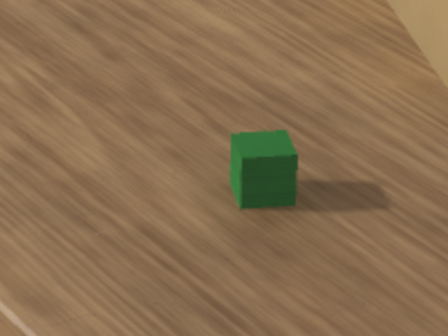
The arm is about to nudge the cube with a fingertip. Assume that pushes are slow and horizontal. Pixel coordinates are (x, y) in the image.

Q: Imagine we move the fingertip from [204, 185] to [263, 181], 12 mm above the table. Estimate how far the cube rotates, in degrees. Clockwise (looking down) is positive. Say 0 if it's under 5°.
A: -42

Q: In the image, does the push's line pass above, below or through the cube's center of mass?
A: Below it

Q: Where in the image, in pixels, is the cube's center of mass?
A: [263, 169]

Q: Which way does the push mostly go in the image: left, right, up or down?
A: right
